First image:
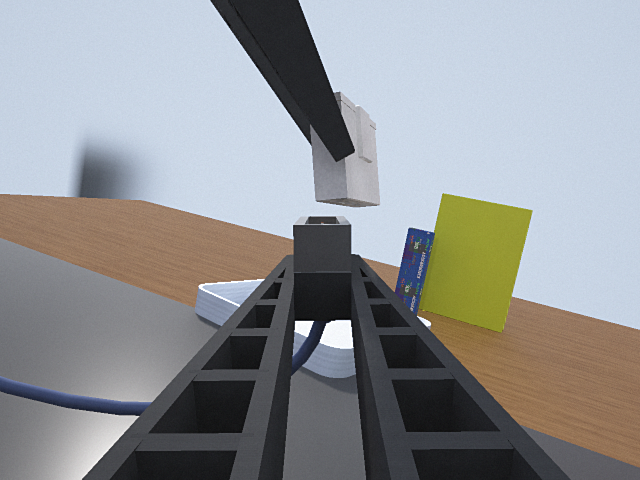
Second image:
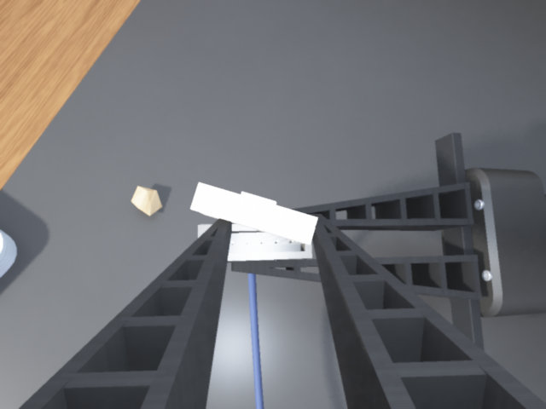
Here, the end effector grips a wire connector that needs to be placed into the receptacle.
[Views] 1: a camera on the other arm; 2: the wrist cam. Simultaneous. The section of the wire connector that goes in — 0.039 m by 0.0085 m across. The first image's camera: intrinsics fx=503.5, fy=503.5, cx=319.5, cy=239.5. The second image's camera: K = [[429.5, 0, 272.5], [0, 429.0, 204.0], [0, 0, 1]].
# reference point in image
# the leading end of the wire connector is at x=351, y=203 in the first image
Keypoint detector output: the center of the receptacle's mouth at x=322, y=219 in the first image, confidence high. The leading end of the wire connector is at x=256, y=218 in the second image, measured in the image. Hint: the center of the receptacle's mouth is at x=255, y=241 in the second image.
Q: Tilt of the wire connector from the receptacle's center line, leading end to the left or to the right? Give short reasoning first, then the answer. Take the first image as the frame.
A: Leading end at x=351, y=203
20 mm back along its center line: x=346, y=134
If it were straight, that would be at x=351, y=133
The difference has a component of 4.6 px to the left
At about 3.51 px/mm, that's 4.6 / 3.51 = 1.3 mm
Its back end leans asin(1.3 / 20) = 4° that way, so its leading end points to the right
So: right
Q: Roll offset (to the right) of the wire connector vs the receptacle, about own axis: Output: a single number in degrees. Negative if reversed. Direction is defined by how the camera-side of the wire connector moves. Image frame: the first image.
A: -18
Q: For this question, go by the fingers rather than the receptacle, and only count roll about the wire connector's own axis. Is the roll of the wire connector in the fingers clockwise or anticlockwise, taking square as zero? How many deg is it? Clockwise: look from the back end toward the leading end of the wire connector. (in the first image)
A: 18 deg clockwise
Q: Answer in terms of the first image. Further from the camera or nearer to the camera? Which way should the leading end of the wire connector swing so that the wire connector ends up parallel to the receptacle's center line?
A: further
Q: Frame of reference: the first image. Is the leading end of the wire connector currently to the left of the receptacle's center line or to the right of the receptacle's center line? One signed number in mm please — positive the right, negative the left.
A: +8.5
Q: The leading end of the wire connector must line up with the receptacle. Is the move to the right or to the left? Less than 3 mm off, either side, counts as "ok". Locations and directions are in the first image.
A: left
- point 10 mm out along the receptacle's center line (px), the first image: x=321, y=185
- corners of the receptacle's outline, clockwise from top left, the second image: x=204, y=231, x=304, y=229, x=305, y=251, x=204, y=254
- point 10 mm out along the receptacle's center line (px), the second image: x=256, y=239
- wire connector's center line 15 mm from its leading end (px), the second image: x=255, y=215
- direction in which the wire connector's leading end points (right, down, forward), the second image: [0.00, 0.10, 1.00]
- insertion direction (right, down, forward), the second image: [-0.10, 0.16, 0.98]
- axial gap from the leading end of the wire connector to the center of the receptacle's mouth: 4.5 mm
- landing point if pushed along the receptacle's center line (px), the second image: x=256, y=220
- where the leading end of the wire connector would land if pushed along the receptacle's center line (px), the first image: x=351, y=219
